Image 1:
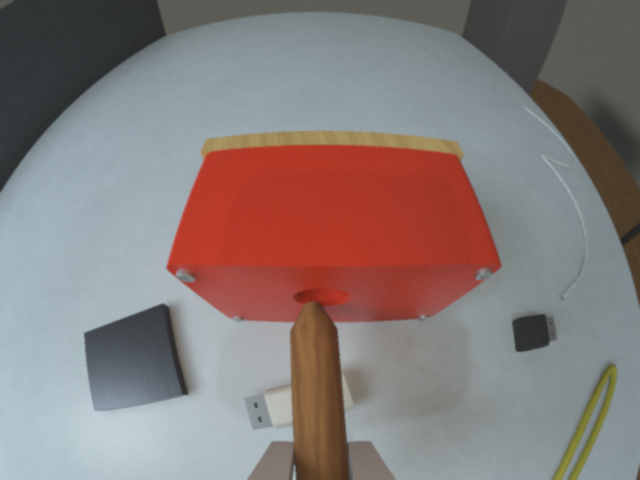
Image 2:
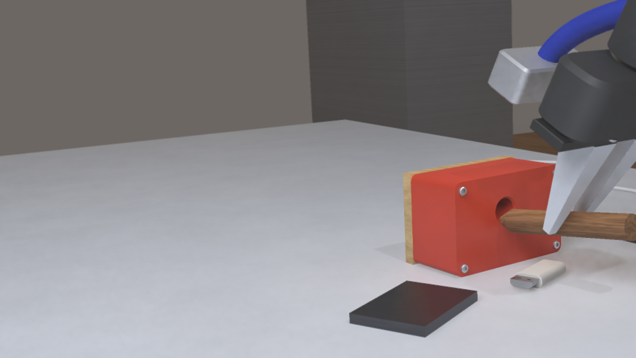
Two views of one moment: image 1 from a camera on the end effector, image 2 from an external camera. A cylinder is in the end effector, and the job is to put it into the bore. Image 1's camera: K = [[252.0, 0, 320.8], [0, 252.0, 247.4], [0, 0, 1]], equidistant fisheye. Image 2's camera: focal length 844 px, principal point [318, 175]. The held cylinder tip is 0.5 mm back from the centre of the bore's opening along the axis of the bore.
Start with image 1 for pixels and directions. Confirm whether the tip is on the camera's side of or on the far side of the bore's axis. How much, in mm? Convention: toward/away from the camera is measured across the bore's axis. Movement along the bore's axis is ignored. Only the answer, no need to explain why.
far side, 6 mm
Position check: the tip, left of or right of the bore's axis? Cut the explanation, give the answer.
left
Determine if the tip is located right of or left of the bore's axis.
left
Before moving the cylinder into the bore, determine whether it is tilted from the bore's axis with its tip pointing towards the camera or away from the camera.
away
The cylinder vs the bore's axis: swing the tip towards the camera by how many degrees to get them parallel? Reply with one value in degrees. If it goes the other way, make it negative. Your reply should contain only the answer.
+7
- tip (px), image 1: [312, 305]
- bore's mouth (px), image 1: [322, 298]
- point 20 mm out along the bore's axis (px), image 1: [322, 364]
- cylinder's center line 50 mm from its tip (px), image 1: [321, 463]
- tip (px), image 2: [502, 220]
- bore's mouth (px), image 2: [505, 210]
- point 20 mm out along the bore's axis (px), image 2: [529, 215]
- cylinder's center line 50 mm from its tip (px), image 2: [567, 223]
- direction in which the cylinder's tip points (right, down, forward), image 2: [-0.58, 0.00, 0.82]
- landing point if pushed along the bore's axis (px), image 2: [502, 220]
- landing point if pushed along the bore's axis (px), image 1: [312, 303]
